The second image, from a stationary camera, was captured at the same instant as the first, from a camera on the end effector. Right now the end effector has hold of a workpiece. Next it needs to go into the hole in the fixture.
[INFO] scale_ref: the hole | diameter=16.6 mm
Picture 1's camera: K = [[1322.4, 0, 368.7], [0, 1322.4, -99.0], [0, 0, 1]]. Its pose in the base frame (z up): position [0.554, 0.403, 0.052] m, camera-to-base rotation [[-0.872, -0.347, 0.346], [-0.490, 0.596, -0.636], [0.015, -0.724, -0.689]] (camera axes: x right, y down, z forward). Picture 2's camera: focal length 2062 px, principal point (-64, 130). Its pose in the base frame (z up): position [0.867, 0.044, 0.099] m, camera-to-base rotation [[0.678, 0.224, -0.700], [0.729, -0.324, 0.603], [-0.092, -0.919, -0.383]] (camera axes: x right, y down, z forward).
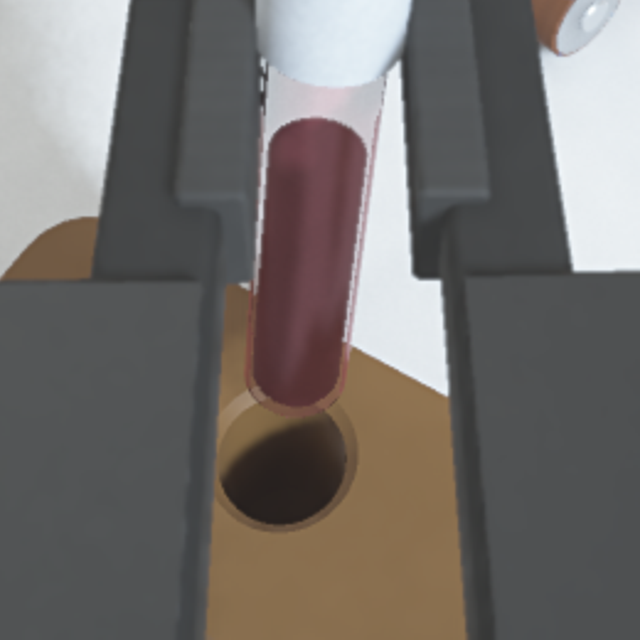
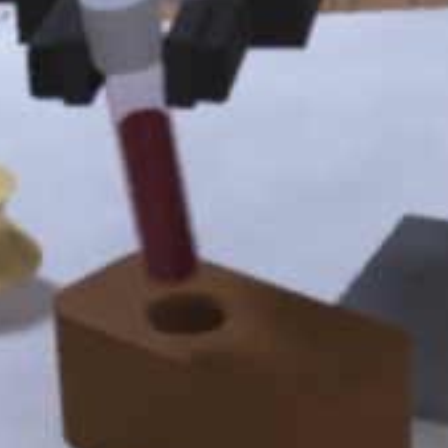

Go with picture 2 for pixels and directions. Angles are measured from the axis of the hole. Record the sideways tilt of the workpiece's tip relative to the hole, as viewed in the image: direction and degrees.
Right, 7°
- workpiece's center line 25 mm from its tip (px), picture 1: (309, 237)
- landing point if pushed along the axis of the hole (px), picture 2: (175, 322)
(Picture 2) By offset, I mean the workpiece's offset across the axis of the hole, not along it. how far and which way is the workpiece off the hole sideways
2.7 mm left
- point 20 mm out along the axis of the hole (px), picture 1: (276, 379)
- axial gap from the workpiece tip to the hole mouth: 1.20 cm
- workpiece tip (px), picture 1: (295, 377)
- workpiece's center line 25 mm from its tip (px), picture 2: (154, 176)
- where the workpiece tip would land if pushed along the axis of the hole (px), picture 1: (297, 420)
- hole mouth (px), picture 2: (187, 313)
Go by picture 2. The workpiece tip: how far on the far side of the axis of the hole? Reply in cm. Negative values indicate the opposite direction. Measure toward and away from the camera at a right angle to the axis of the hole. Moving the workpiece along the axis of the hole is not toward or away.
-0.38
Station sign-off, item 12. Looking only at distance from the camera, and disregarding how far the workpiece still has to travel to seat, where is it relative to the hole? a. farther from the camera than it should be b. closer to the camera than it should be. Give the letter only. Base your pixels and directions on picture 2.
b
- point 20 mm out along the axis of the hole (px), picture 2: (183, 230)
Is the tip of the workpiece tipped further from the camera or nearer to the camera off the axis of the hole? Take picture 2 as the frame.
further
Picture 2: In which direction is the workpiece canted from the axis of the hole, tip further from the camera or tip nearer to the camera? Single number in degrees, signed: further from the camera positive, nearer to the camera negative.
9
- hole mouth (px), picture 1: (281, 453)
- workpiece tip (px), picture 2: (173, 272)
